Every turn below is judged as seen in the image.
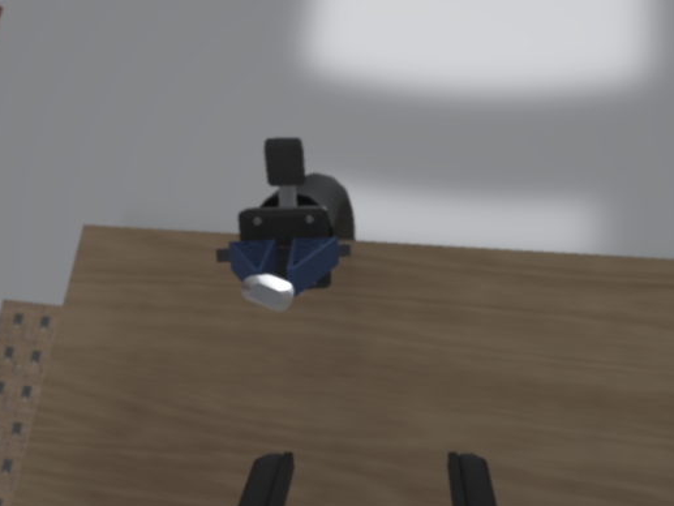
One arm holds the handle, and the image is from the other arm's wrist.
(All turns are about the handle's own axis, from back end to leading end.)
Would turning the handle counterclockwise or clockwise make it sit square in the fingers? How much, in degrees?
26 degrees counterclockwise
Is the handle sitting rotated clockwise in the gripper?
yes
